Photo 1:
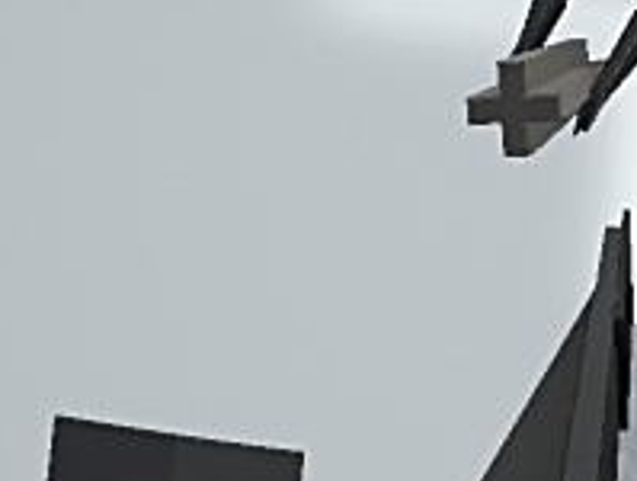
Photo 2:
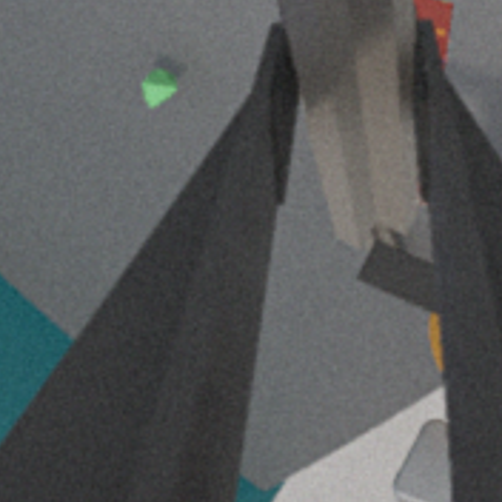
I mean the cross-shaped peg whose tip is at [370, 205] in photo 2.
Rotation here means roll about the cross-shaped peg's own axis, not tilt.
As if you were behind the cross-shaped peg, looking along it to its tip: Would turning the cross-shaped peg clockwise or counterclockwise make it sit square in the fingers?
counterclockwise
